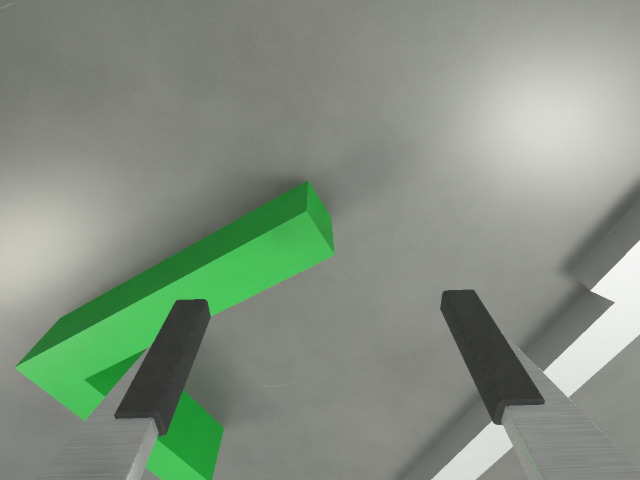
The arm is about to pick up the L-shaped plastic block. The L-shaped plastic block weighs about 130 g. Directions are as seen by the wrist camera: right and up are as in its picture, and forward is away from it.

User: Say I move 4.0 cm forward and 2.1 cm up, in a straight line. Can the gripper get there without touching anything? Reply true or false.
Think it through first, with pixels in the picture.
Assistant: Path of the gripper's tip: (324, 304) to (322, 236)
Height above the table: 5.6 cm to 1.0 cm
After 2.4 cm, a finger hits the L-shaped plastic block at (221, 259).
Answer: false

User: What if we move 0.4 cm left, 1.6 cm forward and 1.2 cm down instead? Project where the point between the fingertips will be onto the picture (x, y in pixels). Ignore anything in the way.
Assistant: (313, 331)

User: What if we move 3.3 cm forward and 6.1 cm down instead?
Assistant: (323, 445)

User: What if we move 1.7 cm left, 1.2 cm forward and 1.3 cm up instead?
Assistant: (274, 261)

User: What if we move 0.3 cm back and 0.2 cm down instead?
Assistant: (325, 312)

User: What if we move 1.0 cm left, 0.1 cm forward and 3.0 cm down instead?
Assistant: (291, 399)

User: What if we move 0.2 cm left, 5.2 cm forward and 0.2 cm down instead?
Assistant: (318, 288)
